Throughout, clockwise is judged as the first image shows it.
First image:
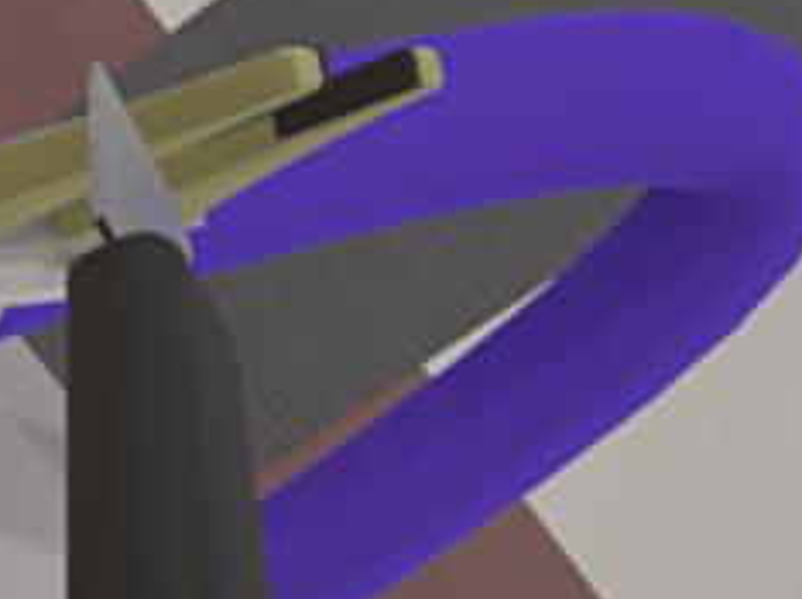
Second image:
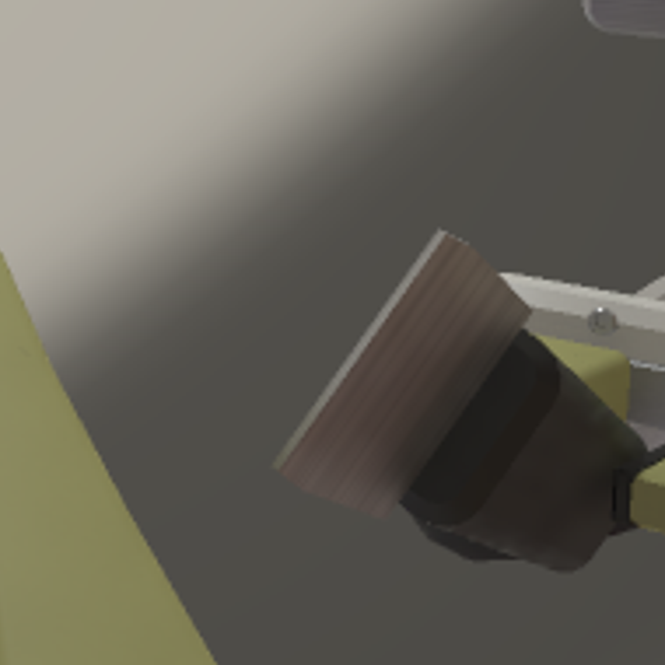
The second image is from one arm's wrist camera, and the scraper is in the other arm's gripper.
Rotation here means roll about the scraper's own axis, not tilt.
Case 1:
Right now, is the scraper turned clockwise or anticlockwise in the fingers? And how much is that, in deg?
25 deg anticlockwise
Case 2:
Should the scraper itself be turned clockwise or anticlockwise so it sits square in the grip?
Clockwise
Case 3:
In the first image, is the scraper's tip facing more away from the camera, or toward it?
Away
